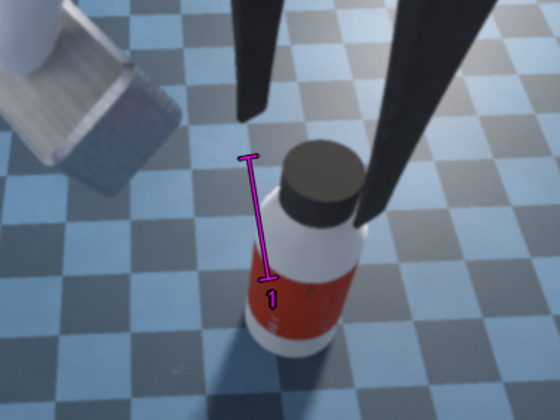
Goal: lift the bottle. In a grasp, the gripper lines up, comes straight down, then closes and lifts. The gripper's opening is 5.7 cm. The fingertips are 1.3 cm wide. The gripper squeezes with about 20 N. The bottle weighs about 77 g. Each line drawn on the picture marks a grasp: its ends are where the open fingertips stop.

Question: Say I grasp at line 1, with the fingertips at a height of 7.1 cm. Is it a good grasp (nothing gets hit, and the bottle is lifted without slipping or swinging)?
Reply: No.
